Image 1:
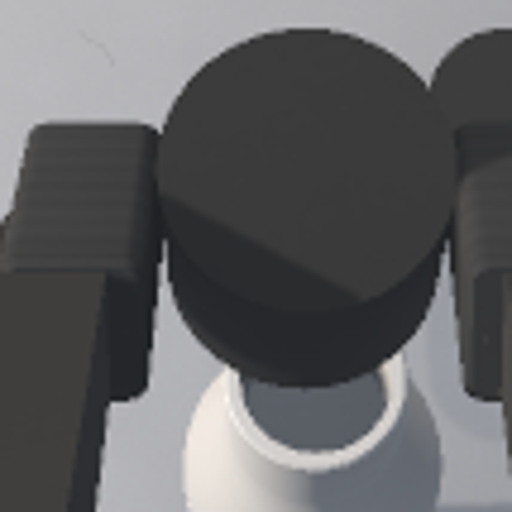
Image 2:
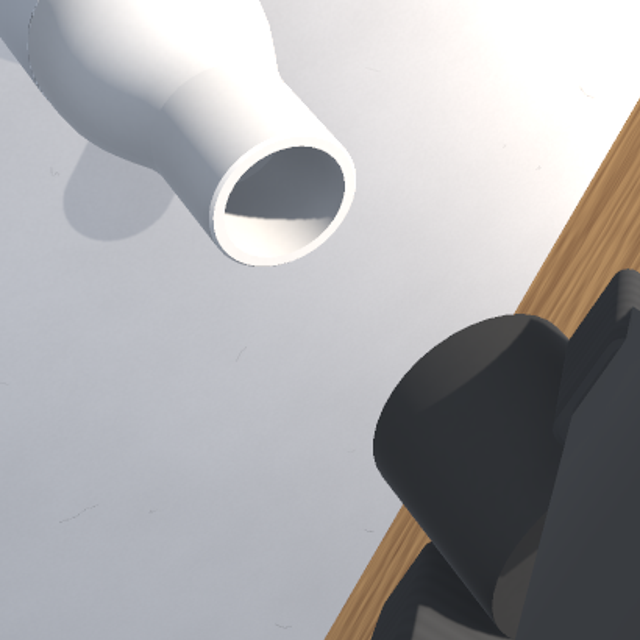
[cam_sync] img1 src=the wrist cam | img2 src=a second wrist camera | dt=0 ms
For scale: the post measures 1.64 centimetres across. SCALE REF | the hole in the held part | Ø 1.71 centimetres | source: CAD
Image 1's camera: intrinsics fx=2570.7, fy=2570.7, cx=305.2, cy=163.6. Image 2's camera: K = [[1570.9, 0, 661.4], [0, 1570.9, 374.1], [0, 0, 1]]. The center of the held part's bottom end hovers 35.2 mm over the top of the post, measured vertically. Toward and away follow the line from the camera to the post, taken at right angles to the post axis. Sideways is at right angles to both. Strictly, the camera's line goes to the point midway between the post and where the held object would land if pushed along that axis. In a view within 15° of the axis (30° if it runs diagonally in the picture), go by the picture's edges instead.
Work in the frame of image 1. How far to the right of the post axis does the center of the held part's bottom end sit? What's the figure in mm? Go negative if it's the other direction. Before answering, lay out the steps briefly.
Leading end at (303, 257), post at (316, 378)
Gap along the axis ≈ 35.2 mm
Pushed straight on, it lands at (301, 380)
Its miss has a component of 14.7 px to the left
Scale that way ≈ 11.35 px/mm
Offset = 14.7 / 11.35 = 1.3 mm
Final answer: -1.3

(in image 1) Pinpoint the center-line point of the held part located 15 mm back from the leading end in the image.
(306, 190)

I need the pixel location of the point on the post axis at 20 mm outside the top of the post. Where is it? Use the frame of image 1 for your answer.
(318, 314)

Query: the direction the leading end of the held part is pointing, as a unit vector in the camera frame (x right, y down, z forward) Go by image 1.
[-0.01, 0.35, 0.94]

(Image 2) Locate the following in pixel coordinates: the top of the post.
(285, 202)

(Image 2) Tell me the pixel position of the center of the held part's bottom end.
(472, 404)

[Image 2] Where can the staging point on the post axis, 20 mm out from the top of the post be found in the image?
(382, 317)

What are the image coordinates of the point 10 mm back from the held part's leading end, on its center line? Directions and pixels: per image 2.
(533, 475)

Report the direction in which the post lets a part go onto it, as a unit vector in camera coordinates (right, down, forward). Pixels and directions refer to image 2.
[-0.59, -0.60, 0.54]

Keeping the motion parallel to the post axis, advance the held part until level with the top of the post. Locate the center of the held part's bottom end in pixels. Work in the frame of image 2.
(291, 192)
